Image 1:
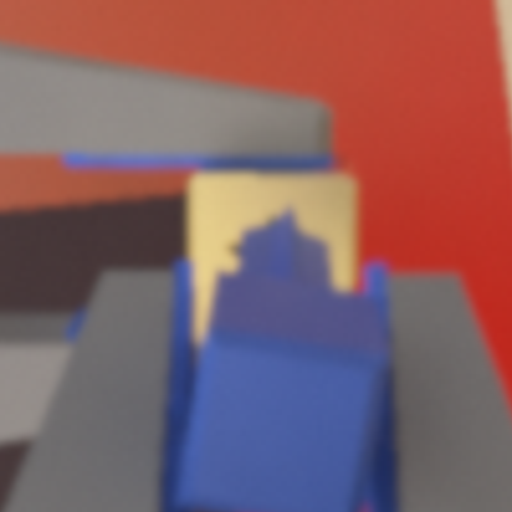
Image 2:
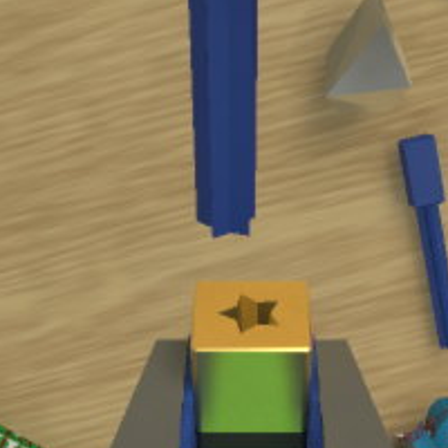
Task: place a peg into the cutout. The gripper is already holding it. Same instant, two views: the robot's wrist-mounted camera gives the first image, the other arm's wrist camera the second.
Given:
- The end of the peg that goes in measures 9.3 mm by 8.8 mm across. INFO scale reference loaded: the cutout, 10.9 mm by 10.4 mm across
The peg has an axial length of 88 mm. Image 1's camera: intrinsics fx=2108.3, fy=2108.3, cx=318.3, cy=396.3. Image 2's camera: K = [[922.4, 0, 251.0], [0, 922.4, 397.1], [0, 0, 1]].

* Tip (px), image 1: (283, 248)
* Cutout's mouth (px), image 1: (272, 261)
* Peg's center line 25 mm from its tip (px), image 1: (282, 284)
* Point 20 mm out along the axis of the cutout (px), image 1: (269, 287)
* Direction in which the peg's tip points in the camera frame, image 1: [-0.02, -0.21, 0.98]
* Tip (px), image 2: (227, 223)
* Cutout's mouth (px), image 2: (251, 313)
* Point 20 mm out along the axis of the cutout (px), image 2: (251, 208)
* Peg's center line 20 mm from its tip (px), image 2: (226, 100)
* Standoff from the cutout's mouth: 16.4 mm
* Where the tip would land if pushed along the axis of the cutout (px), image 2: (229, 308)
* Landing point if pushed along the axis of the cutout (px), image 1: (283, 229)
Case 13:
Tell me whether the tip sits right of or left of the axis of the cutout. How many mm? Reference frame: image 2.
3.7 mm left
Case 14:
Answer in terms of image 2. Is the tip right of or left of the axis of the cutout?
Left
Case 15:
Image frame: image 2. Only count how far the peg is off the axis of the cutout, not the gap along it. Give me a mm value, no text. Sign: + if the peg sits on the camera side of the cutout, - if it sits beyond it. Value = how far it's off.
-1.4
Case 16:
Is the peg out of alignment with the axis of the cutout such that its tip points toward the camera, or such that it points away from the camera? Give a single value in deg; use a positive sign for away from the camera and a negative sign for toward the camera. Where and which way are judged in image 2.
0
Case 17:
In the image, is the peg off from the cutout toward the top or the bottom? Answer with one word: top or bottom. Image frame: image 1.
top
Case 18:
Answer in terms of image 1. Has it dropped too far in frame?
No
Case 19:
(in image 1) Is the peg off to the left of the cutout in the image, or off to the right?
It's off to the right.
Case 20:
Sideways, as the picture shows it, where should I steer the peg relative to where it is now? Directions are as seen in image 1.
Further left
